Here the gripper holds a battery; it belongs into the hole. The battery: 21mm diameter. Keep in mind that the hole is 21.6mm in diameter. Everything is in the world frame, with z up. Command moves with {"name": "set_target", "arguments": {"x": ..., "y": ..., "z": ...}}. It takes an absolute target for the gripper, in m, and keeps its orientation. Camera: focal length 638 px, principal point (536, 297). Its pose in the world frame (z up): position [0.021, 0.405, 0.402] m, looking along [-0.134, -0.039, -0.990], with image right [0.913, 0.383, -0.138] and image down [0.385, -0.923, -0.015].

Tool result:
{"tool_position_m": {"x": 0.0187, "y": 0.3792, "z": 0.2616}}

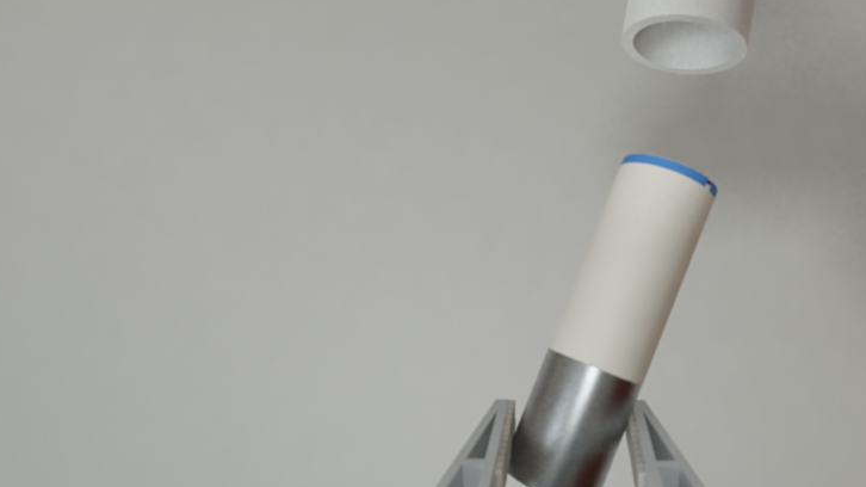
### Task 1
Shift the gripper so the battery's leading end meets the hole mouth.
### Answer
{"name": "set_target", "arguments": {"x": 0.0107, "y": 0.4059, "z": 0.2602}}
